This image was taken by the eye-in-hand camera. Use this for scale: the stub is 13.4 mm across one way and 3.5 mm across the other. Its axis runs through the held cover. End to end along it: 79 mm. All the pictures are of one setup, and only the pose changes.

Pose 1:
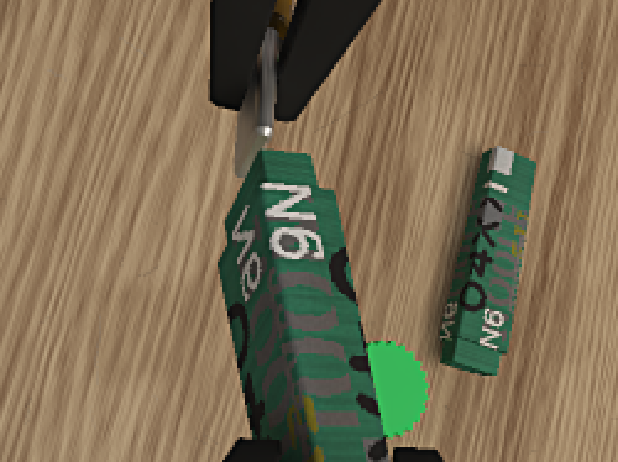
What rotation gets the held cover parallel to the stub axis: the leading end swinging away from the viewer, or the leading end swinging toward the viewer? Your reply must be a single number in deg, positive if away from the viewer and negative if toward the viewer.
3
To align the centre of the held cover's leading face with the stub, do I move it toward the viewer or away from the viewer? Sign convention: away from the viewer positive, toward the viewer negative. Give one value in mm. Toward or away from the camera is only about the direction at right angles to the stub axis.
7.3
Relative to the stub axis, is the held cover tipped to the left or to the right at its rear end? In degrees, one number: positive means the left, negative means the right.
-12
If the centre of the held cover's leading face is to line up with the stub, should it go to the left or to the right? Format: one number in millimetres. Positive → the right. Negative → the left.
-2.6
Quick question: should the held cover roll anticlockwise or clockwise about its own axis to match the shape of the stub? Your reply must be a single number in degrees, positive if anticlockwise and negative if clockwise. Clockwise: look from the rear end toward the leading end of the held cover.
-2
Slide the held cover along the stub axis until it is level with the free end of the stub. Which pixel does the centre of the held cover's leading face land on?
[269, 127]
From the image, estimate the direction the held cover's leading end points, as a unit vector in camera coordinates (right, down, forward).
[-0.17, -0.87, 0.47]

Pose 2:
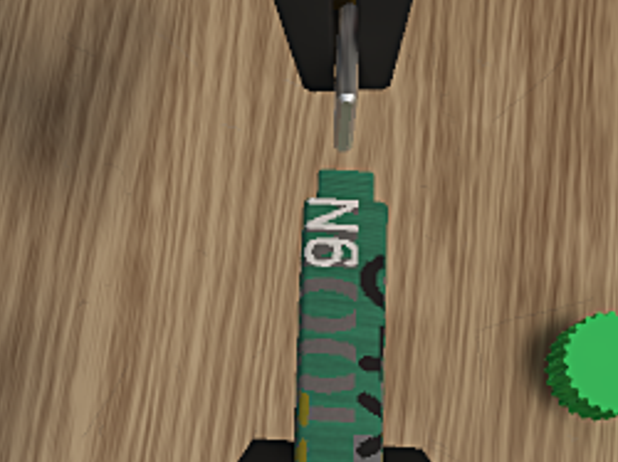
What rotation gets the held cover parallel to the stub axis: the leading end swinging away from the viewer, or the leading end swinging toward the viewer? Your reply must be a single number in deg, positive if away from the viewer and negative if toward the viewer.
0
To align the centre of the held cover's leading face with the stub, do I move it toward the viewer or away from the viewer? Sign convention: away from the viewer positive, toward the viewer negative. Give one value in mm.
0.0
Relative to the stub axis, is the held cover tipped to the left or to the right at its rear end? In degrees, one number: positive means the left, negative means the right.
0
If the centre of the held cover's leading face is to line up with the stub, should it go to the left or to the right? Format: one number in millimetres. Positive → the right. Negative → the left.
0.0
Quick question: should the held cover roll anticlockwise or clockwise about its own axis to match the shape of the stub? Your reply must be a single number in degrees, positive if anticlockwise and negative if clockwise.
0
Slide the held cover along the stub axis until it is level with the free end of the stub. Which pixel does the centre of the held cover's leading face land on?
[344, 127]
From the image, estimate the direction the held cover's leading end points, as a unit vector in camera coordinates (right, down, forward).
[0.05, -0.81, 0.58]

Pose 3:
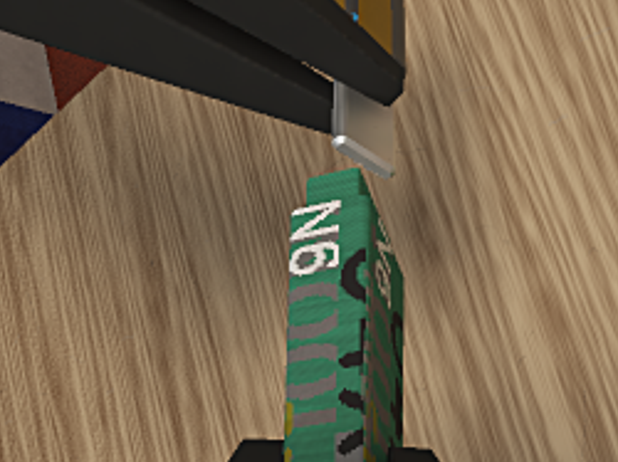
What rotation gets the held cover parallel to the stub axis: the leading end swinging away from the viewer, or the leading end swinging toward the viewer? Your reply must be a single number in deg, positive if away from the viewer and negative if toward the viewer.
0
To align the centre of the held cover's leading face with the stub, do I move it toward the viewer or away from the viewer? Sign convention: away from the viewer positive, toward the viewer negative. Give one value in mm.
1.8
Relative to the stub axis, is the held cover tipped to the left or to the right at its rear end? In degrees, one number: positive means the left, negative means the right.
0
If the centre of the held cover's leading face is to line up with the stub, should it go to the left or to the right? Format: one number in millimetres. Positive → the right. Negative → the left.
2.1
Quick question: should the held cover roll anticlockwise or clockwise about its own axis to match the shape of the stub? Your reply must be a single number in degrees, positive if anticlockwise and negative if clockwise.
32
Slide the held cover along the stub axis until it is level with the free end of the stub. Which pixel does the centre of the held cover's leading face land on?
[351, 153]
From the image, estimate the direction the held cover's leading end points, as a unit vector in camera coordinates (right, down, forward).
[0.05, -0.81, 0.58]

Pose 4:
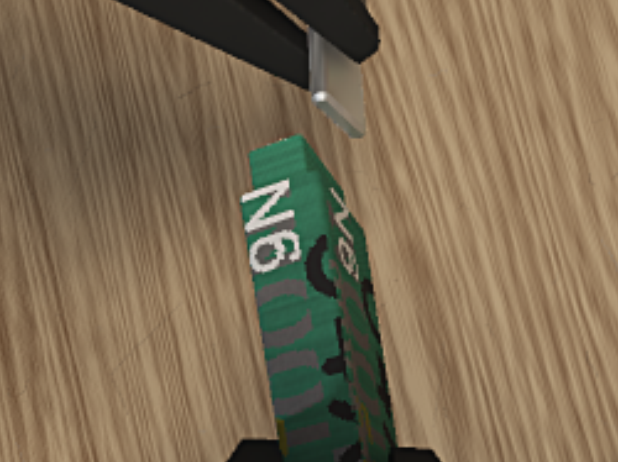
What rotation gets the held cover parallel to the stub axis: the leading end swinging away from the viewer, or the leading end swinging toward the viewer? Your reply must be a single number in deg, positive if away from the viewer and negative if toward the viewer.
7
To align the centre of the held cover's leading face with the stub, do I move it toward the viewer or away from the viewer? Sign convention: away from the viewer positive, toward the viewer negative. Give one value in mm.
7.5
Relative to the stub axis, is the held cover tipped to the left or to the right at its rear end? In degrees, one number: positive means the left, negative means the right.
-5
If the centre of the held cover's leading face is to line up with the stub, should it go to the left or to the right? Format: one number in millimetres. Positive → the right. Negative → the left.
7.3
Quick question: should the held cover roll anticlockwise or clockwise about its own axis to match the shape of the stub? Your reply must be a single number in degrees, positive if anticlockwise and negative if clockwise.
15
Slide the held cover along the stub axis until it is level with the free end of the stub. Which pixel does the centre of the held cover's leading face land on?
[294, 90]
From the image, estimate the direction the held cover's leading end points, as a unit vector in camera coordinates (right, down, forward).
[-0.13, -0.91, 0.39]

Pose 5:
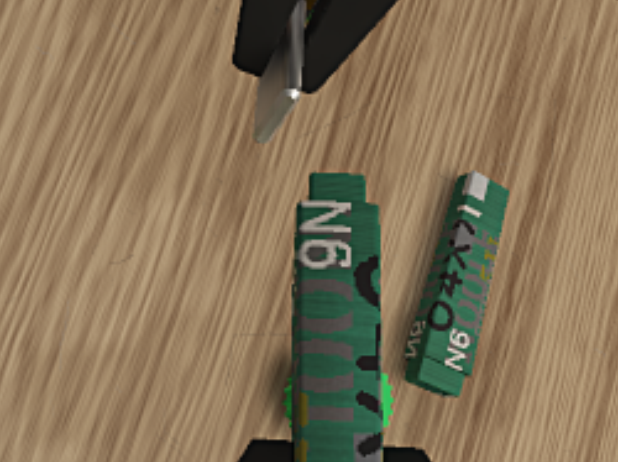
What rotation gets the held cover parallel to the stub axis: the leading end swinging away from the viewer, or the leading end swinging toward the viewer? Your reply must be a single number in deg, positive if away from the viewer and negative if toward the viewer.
-1
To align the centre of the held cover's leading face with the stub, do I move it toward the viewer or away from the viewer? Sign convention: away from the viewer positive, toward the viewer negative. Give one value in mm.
-5.8
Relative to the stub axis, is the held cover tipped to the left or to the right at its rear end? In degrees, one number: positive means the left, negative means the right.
-2
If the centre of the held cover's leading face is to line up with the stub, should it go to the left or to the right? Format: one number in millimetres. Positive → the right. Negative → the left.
-10.6
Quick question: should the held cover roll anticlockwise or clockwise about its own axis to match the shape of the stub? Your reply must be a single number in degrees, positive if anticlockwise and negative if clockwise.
-26
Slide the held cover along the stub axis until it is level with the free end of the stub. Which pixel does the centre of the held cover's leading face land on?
[336, 149]
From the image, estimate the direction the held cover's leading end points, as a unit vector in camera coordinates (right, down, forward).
[0.02, -0.81, 0.59]

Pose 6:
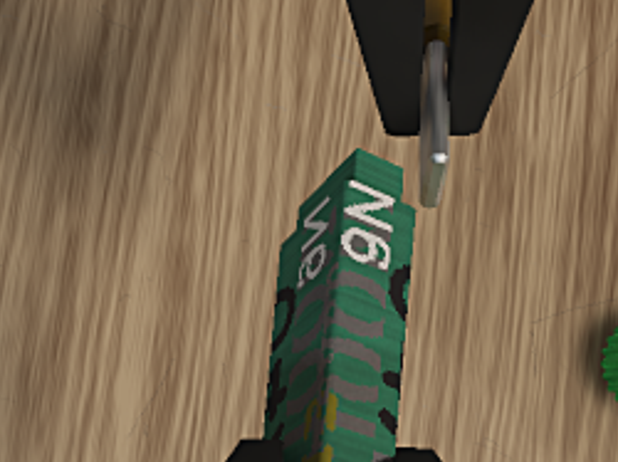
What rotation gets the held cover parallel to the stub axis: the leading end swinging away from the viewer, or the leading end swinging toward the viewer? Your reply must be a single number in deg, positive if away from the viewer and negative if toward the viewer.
1
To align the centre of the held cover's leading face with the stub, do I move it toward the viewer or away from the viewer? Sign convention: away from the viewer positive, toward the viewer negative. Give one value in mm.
3.0
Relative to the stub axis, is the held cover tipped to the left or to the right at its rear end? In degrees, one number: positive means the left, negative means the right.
3
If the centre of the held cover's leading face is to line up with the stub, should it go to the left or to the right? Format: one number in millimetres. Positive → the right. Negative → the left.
13.6
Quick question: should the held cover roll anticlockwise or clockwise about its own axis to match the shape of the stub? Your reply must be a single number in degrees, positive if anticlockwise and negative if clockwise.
27
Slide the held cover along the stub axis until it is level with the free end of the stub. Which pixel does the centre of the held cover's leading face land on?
[349, 174]
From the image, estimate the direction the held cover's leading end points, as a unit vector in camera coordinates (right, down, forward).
[0.10, -0.87, 0.48]

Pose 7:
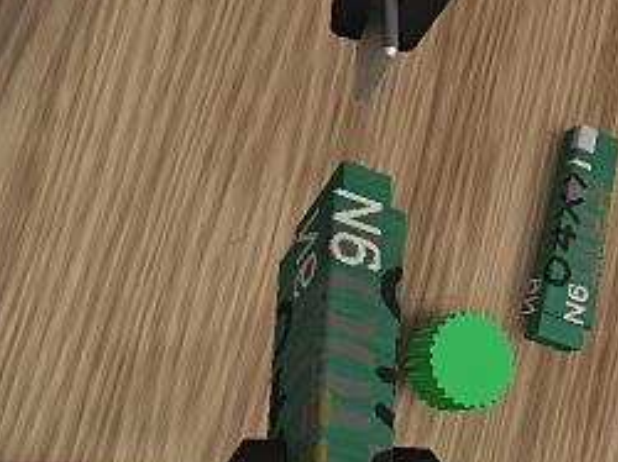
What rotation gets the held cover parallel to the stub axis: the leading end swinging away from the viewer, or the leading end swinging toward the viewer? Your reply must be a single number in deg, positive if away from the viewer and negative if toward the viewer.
1
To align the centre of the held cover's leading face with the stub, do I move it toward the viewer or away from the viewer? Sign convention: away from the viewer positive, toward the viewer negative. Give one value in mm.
-2.0
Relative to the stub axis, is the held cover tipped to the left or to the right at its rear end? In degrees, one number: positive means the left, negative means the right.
1
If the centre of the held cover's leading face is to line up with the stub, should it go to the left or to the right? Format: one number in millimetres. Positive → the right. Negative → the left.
4.8
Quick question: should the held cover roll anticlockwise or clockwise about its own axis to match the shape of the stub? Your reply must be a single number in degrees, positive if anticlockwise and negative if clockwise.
4
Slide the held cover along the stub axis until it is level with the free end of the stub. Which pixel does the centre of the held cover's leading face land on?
[347, 87]
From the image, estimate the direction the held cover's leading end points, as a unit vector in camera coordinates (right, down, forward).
[0.07, -0.83, 0.55]

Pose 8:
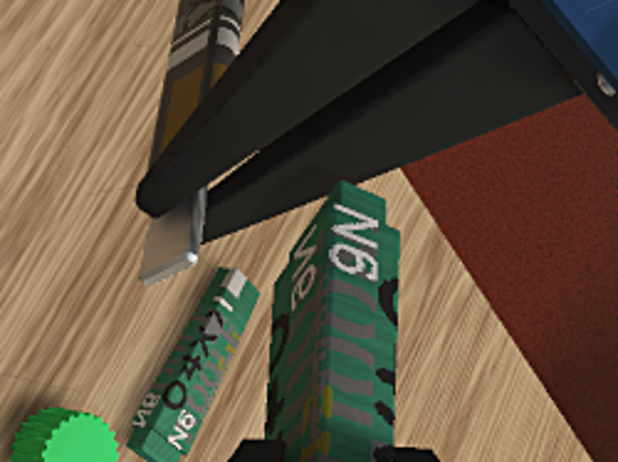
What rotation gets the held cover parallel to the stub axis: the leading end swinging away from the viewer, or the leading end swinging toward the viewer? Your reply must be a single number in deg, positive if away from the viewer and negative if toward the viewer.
-3
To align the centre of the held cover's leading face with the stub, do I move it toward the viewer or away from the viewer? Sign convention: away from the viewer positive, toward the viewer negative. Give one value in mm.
19.0
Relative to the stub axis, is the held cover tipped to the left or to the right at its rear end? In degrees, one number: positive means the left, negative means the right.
1
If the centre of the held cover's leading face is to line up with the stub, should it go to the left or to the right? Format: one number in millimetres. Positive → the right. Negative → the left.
-28.3
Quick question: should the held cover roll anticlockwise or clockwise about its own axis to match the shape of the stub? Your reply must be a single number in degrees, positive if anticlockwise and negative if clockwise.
-27
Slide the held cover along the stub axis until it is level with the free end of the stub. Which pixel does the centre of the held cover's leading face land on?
[337, 216]
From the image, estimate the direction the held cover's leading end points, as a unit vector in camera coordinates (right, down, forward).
[0.06, -0.77, 0.64]
